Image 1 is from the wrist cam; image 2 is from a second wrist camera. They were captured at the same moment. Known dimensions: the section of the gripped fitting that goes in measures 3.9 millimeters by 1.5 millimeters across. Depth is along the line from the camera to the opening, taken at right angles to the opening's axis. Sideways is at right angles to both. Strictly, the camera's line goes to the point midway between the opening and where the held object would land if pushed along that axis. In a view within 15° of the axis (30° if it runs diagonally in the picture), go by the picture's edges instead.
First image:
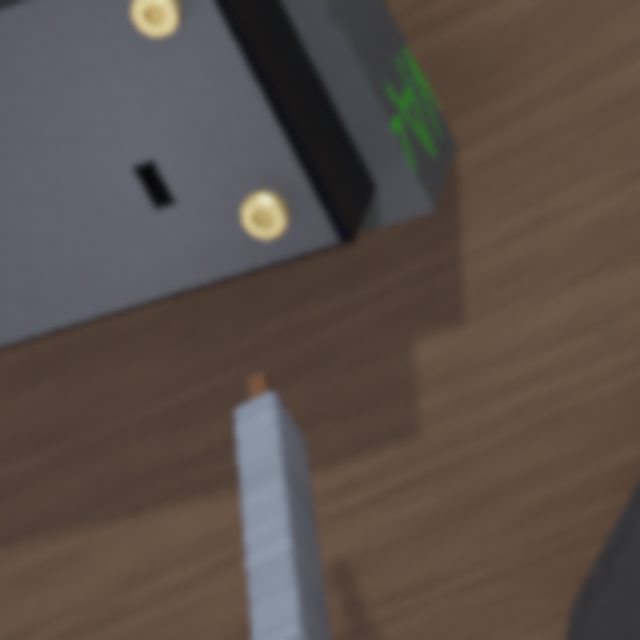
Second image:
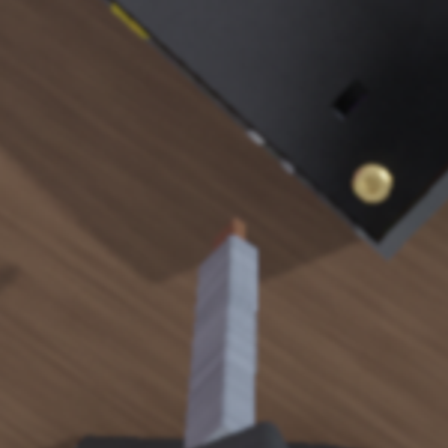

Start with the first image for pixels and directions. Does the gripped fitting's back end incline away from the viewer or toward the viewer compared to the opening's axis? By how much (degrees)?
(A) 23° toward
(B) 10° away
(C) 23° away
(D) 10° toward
D
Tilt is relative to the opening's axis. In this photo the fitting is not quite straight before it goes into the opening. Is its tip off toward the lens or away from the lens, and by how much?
Away from the lens, 10°
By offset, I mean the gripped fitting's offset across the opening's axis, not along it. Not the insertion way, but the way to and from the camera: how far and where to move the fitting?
13.3 mm closer to the camera
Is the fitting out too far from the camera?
Yes
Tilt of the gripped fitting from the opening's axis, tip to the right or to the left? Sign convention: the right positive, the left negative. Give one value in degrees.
-16
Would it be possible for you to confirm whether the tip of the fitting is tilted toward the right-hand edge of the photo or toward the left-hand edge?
It is tilted toward the left-hand edge.
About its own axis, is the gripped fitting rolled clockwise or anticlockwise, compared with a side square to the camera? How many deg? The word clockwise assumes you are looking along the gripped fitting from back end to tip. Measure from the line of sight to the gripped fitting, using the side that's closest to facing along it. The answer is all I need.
anticlockwise, 22°
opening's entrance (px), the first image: (154,185)
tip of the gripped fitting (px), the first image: (266,390)
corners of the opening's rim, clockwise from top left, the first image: (132,167), (152,160), (176,203), (155,210)
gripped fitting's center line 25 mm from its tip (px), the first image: (287,588)
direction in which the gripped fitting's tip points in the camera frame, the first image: [-0.10, -0.33, 0.94]
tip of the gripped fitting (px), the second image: (229,231)
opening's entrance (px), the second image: (349,98)
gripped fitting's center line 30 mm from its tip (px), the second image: (219,424)
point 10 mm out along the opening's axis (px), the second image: (338,123)
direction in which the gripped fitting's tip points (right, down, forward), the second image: [0.02, -0.39, 0.92]
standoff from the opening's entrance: 0.6 mm
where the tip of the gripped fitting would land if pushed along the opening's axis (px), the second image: (230,229)
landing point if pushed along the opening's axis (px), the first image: (268,386)
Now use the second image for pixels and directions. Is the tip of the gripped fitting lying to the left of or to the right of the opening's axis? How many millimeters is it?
left, 5.2 mm
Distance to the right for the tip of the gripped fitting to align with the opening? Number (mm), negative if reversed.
+5.2
